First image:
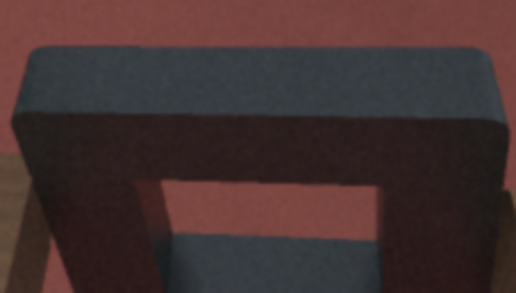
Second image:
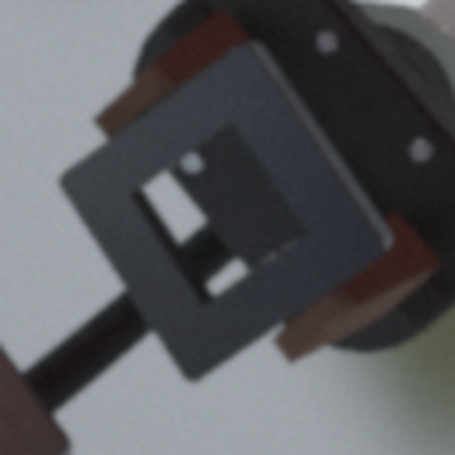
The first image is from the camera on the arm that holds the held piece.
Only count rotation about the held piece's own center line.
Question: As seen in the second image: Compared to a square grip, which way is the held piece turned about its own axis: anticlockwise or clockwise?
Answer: clockwise
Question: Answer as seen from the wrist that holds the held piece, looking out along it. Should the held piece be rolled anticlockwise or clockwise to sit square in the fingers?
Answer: clockwise
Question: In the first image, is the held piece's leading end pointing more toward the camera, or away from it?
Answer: away
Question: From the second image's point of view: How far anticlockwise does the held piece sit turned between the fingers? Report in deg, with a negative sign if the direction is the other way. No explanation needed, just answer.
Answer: -6
